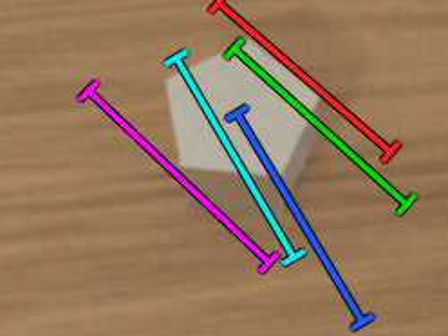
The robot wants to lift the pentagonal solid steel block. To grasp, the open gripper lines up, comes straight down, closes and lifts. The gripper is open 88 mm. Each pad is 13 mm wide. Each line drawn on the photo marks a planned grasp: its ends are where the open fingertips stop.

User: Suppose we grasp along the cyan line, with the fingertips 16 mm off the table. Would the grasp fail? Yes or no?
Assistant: No
